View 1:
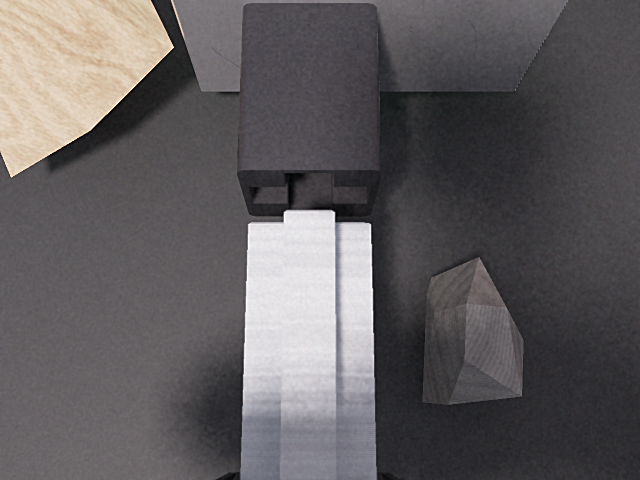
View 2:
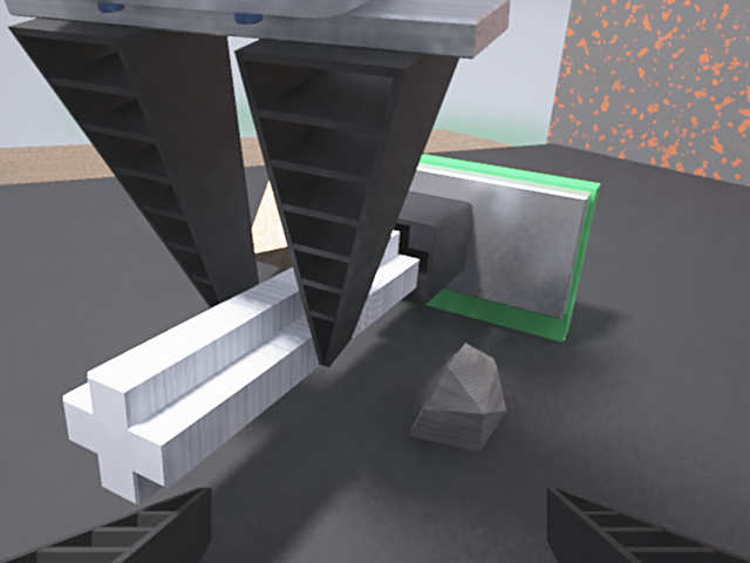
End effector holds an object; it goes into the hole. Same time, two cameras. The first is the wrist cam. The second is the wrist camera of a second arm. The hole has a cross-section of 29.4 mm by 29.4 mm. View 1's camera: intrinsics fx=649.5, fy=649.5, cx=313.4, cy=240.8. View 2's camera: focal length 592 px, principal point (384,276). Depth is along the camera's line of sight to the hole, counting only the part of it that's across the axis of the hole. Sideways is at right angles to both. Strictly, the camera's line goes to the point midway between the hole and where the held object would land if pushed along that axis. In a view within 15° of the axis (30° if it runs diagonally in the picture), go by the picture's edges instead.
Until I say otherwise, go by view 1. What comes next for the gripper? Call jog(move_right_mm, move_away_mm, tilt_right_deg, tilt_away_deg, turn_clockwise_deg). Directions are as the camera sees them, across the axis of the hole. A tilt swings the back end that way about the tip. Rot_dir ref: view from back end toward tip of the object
jog(0.0, 0.0, 0, 0, 0)
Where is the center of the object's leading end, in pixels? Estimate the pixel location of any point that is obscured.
(309,228)
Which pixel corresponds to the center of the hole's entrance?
(309,195)
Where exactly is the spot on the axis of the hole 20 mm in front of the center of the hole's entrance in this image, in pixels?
(309,273)
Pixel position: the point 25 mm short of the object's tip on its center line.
(309,330)
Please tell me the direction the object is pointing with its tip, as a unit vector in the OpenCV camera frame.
[0.00, -0.96, 0.28]
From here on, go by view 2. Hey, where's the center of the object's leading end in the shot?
(383,264)
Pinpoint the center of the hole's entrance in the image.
(393,258)
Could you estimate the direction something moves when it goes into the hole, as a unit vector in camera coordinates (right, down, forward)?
[0.44, -0.31, 0.84]
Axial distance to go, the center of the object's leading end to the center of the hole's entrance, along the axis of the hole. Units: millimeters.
8.7 mm
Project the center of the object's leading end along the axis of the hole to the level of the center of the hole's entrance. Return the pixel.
(393,258)
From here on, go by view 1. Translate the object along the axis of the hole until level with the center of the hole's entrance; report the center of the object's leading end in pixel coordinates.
(309,195)
